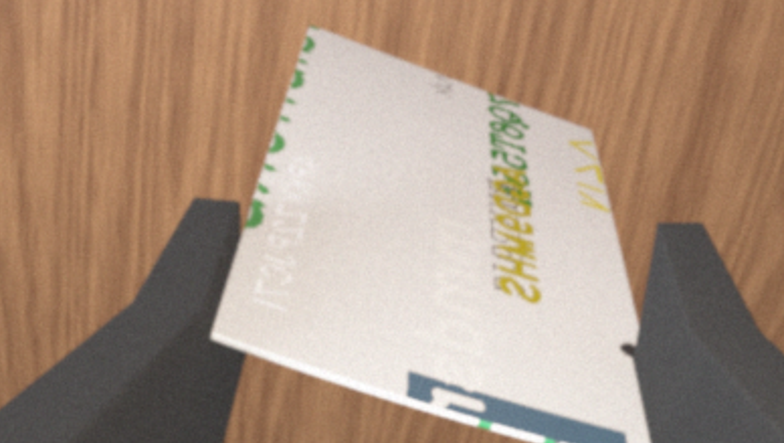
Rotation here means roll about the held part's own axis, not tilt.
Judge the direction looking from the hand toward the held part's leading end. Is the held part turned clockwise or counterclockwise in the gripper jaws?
clockwise
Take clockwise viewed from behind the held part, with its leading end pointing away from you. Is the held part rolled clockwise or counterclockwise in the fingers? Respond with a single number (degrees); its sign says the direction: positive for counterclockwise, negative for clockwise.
-19
